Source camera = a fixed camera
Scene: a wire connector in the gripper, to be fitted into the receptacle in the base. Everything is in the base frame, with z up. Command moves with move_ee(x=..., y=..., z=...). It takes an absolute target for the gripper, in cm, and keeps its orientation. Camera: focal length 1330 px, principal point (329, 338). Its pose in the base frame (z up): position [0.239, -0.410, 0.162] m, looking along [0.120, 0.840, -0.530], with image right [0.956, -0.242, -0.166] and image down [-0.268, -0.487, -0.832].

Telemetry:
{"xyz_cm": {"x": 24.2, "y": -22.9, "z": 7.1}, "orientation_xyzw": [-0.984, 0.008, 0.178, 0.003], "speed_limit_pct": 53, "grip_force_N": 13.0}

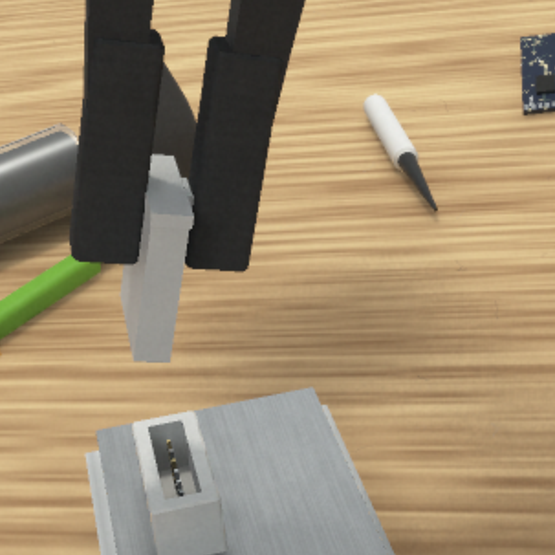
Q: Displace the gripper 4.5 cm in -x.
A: move_ee(x=19.7, y=-22.9, z=7.1)

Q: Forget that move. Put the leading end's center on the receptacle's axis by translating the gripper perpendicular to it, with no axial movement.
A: move_ee(x=24.3, y=-22.7, z=7.1)
